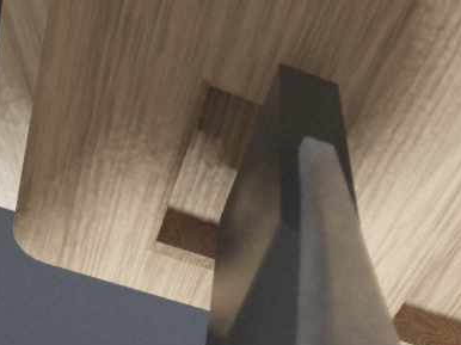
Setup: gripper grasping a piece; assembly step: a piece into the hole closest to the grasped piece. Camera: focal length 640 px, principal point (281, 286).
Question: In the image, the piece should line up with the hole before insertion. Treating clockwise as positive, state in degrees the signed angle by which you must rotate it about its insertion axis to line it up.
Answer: +2°
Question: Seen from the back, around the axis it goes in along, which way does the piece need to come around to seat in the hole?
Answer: Clockwise
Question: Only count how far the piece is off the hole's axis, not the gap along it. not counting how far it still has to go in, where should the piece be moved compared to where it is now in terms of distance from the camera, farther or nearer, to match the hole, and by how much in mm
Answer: farther, 11 mm
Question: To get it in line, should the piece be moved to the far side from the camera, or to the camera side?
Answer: To the far side from the camera, 11 mm.
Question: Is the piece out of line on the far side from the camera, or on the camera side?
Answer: On the camera side, 11 mm.
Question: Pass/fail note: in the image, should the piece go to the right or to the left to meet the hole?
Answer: To the left
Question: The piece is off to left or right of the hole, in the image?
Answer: Right
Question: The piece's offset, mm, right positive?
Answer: 13 mm
